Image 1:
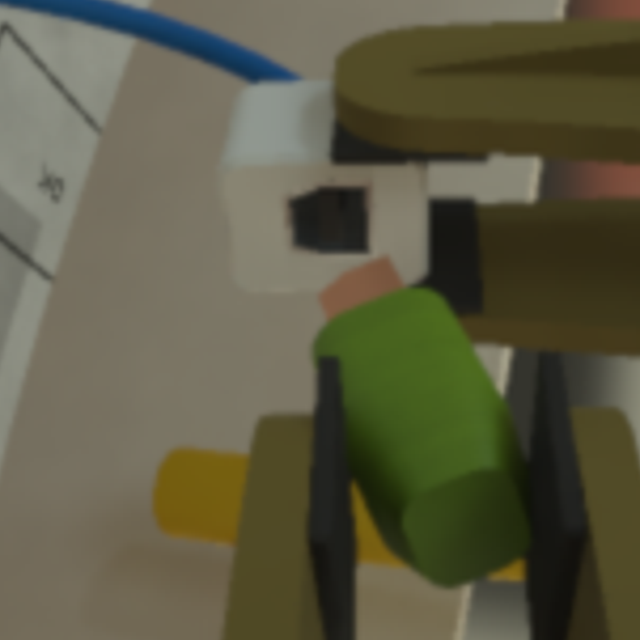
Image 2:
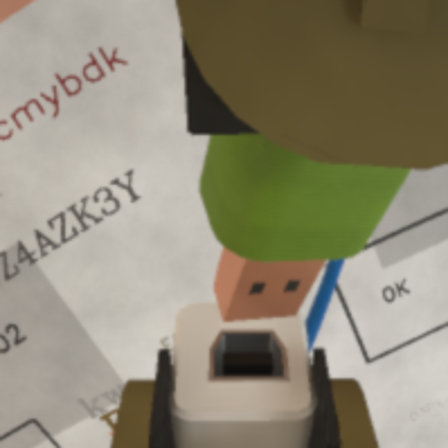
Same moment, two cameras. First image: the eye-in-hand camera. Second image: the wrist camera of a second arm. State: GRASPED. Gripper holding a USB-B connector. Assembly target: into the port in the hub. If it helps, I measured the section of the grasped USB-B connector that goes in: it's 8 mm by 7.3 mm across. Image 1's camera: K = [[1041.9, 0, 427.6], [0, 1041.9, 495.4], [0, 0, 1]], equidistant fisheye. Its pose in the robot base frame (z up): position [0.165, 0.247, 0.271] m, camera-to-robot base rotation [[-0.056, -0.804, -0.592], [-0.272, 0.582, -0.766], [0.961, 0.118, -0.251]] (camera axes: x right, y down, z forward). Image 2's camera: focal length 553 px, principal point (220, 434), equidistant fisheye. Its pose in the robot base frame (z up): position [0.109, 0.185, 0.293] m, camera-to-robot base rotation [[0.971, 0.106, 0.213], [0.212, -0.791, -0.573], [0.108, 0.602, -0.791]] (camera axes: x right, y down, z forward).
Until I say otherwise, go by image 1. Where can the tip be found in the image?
(363, 303)

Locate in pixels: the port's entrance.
(329, 221)

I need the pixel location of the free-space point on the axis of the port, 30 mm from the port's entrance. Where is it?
(314, 437)

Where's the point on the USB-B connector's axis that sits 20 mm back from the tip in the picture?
(417, 420)

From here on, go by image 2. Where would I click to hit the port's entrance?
(248, 354)

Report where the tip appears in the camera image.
(250, 292)

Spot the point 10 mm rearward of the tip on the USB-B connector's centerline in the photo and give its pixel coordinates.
(276, 228)

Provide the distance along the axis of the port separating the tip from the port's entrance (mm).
13.2

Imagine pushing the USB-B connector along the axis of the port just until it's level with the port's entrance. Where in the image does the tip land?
(247, 376)

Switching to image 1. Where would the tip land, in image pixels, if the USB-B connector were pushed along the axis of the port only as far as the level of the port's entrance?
(366, 221)

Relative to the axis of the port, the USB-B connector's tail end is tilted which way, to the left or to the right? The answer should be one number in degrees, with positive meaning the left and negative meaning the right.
-12

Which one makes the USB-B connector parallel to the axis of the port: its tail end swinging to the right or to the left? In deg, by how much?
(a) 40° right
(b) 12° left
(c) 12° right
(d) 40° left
b

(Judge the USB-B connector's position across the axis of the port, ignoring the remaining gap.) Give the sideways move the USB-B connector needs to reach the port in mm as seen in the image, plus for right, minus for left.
-3.8 mm

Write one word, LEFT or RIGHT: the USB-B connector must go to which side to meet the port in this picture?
LEFT

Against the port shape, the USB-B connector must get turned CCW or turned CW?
CW

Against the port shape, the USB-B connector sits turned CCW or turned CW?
CCW

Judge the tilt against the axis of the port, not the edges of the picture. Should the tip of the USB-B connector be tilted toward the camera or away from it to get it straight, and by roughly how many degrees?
Toward the camera, 14°

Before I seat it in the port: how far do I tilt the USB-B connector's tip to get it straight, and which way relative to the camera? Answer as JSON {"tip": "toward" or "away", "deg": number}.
{"tip": "toward", "deg": 14}

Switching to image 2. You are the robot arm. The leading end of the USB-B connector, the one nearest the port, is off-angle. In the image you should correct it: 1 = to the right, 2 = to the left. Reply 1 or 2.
1

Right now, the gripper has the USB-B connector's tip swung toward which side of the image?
Left
